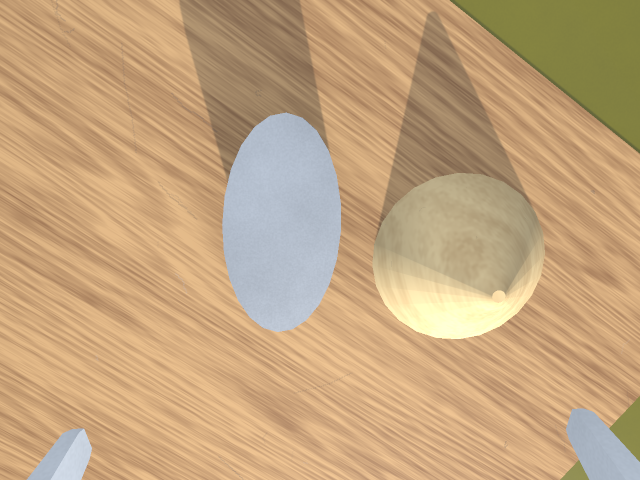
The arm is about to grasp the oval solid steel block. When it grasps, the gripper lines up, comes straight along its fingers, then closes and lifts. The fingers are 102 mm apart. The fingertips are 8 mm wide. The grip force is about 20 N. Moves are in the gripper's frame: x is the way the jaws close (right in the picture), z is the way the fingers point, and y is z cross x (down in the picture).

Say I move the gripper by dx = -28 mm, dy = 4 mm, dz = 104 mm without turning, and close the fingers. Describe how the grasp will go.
It's held firmly, and lifts cleanly.

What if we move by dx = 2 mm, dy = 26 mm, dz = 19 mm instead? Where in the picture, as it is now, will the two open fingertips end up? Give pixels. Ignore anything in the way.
[151, 442] and [523, 428]

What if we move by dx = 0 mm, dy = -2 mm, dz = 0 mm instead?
[84, 433] and [572, 413]

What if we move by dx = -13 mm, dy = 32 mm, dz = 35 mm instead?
[119, 414] and [448, 401]

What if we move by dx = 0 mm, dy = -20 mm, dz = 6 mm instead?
[73, 349] and [575, 328]

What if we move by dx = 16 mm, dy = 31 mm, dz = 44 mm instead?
[218, 385] and [530, 373]

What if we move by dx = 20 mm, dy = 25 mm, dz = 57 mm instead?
[233, 345] and [530, 333]
